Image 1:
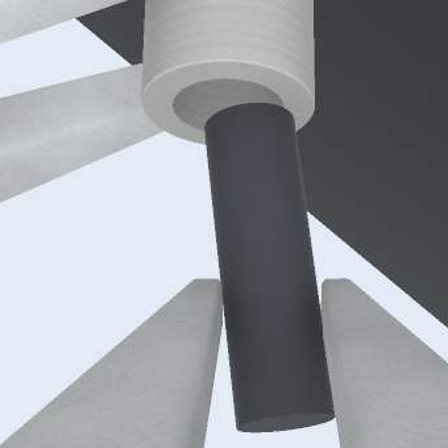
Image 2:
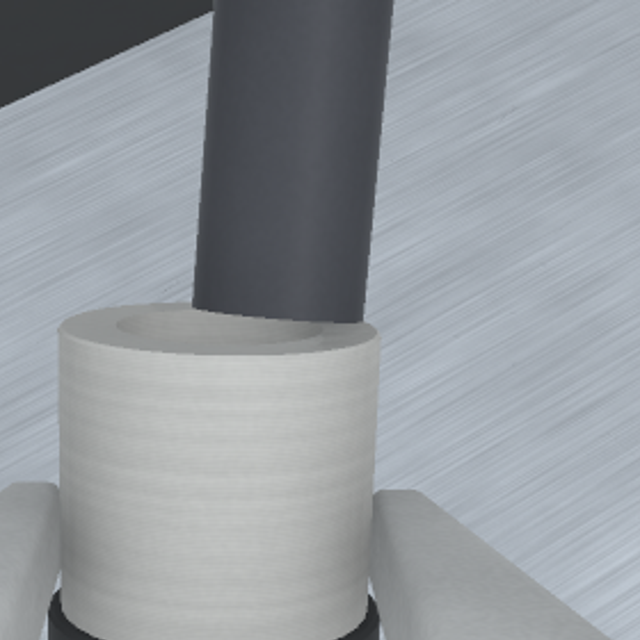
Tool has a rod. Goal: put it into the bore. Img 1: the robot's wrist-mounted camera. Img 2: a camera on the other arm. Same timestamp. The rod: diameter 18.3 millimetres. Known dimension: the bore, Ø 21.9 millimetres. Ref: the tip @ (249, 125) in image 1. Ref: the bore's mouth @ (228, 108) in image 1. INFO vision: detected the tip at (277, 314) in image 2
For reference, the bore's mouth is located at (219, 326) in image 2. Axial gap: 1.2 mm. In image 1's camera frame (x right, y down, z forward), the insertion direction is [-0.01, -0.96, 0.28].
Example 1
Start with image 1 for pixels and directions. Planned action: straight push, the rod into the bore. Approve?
Not yet. Tilt the rod's tail end 7° left, pivoting on its tip. Shift the rod 4 mm left and 5 mm closer to the camera. Then slide it straight in.
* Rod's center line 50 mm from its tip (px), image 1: (279, 366)
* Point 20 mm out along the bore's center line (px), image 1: (227, 202)
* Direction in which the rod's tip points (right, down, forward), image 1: [-0.12, -0.96, 0.27]
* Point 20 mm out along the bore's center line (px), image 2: (223, 130)
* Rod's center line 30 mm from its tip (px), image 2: (302, 19)
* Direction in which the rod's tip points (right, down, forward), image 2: [-0.08, 0.98, 0.20]
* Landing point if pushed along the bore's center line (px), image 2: (277, 325)
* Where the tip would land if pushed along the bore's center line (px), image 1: (249, 120)
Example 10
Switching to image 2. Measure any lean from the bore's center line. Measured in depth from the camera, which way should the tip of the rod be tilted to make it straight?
Away from the camera
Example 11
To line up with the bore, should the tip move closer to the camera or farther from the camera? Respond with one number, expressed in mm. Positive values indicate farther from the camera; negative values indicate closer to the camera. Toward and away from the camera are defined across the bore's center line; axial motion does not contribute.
-2
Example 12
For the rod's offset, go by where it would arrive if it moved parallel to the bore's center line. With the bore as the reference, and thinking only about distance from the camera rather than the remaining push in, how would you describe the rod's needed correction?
Closer to the camera
